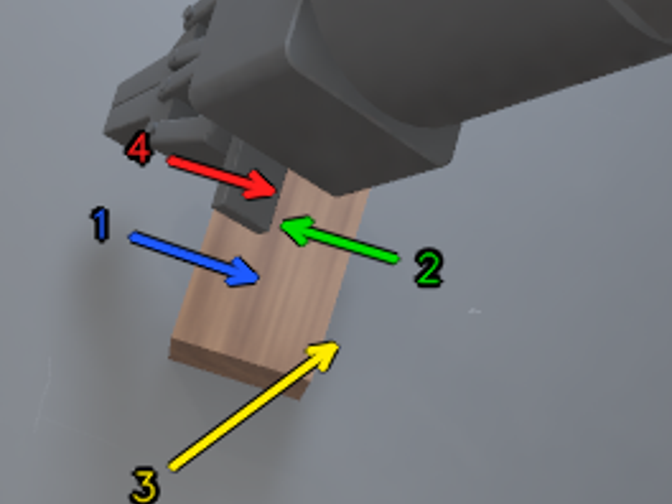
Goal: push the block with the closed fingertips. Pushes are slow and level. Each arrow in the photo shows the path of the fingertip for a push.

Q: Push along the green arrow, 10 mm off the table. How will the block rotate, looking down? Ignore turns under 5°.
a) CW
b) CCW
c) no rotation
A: b
